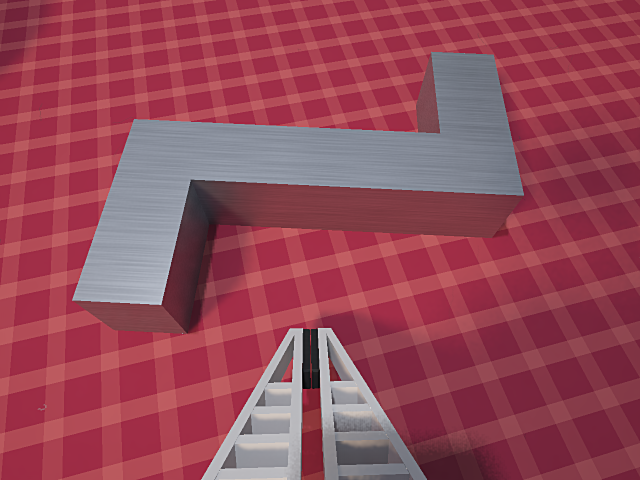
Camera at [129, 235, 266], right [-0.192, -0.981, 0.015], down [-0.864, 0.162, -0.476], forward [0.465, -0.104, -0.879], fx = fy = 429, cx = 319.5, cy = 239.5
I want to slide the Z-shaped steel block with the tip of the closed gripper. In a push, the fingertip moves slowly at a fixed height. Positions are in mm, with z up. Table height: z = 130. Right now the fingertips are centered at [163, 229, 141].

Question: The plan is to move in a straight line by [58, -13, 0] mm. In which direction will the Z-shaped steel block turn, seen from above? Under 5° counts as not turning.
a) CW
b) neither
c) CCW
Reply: b

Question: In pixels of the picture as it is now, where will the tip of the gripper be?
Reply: [317, 173]

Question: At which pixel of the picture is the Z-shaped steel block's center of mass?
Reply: [319, 180]

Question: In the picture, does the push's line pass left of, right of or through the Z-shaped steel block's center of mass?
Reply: Through it
